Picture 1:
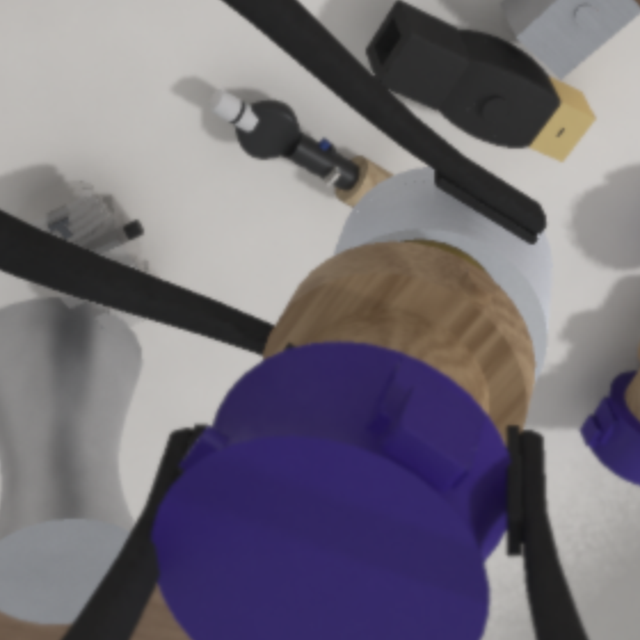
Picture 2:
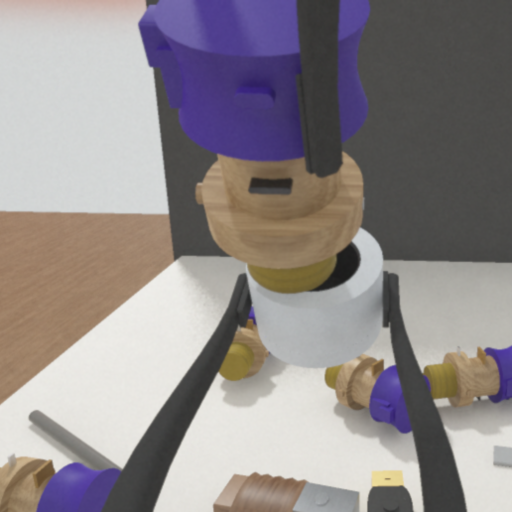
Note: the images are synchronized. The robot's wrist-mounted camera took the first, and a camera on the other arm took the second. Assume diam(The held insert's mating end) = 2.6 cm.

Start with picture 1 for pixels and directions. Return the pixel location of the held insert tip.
[428, 305]

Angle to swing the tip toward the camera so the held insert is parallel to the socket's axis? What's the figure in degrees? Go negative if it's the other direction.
0

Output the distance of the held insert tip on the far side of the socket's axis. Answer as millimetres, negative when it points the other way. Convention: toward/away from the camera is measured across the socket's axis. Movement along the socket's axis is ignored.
-7

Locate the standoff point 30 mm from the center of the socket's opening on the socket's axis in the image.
[408, 432]

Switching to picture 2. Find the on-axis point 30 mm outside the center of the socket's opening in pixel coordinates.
[306, 175]

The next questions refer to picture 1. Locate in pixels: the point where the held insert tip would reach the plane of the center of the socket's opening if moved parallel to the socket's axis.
[429, 298]

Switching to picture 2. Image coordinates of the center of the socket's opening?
[314, 259]

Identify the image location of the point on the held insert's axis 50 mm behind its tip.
[275, 113]

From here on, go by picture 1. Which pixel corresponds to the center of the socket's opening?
[429, 336]

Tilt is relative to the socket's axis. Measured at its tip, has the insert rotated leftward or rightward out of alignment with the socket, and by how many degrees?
Rightward, 4°

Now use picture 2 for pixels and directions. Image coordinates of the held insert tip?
[292, 262]

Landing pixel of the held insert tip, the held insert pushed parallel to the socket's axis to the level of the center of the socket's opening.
[292, 268]

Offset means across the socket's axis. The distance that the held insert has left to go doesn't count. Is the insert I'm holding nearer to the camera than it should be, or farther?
It's nearer than it should be.

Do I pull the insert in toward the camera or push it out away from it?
Push it out away from the camera, 3 mm.
